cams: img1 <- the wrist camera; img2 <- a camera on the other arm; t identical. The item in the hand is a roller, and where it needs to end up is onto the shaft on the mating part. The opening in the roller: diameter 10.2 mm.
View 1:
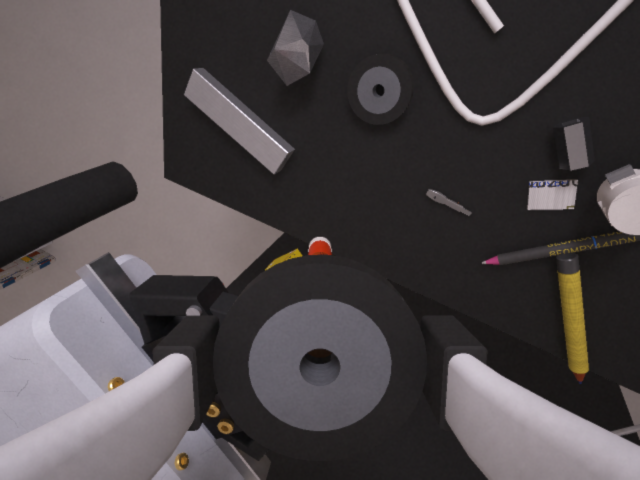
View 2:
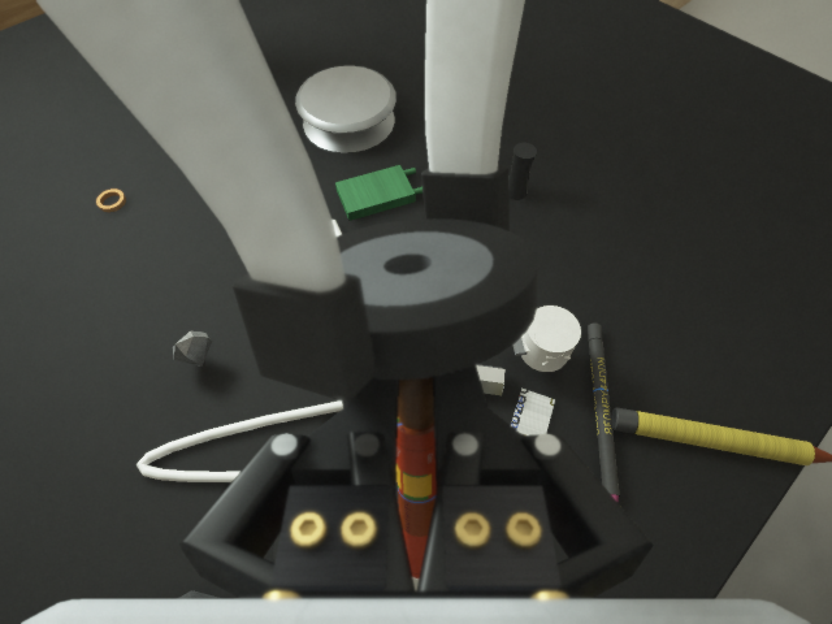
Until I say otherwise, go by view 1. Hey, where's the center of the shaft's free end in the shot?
x=320, y=343

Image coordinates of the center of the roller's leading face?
x=319, y=347

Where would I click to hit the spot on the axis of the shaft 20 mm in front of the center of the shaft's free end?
x=320, y=389

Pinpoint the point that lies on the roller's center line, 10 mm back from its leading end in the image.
x=319, y=366

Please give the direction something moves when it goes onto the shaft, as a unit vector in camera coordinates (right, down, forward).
[0.00, -0.26, 0.97]

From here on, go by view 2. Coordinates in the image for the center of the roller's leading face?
x=412, y=307

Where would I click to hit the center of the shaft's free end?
x=414, y=318

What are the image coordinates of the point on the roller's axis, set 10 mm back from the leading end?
x=407, y=266

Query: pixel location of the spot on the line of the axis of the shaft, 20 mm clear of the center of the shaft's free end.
x=412, y=235

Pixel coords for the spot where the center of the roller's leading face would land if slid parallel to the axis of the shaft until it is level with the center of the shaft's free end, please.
x=412, y=317

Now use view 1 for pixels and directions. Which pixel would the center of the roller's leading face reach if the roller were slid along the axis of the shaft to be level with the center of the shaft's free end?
x=319, y=342

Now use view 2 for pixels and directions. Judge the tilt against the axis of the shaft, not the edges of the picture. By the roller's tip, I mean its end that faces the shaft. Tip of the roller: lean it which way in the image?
Left

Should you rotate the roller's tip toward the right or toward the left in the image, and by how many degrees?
Toward the left, 4°

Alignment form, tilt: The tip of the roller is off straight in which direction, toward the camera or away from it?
The tip is off straight by 3° toward the camera.
